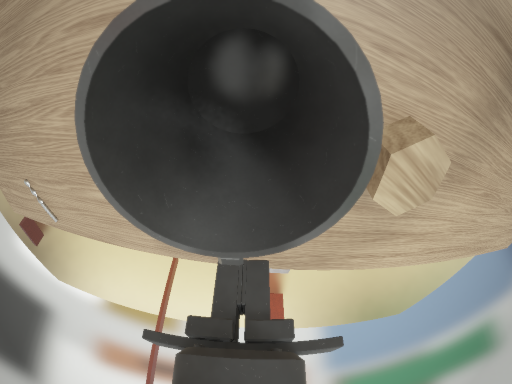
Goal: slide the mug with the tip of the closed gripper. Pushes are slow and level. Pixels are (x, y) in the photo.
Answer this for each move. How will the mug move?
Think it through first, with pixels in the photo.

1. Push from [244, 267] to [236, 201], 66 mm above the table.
Center of mass: [236, 111]
The line of the push goes through the center of mass.
That leaves almost no lever to turn it.
Answer: It slides along with almost no turn.
